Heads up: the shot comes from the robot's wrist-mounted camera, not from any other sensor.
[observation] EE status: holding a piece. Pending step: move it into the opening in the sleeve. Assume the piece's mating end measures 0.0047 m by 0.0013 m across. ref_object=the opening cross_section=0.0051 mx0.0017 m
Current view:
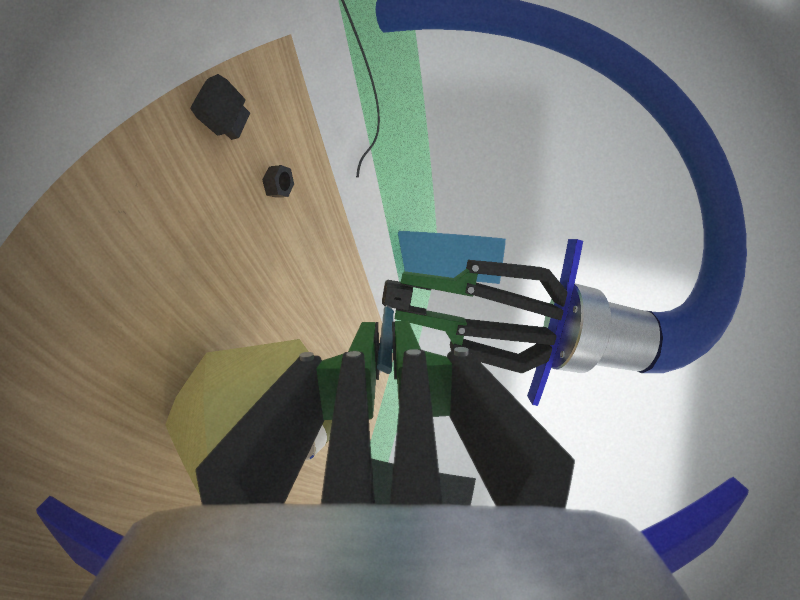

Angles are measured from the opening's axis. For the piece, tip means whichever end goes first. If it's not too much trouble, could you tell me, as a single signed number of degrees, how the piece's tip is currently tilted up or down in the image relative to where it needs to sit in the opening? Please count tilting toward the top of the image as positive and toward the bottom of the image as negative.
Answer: +3.7°
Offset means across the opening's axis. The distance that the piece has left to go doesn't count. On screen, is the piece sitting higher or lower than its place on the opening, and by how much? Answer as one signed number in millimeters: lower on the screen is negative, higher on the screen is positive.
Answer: -1.6 mm
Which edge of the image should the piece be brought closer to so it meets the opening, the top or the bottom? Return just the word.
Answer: top
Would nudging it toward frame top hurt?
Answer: No
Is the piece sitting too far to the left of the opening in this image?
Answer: Yes
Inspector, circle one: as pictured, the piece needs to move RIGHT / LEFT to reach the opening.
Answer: Right
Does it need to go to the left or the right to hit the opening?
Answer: right
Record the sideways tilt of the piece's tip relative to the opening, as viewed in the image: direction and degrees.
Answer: Right, 1.6°
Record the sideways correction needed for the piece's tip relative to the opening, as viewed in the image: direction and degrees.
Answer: Left, 1.6°
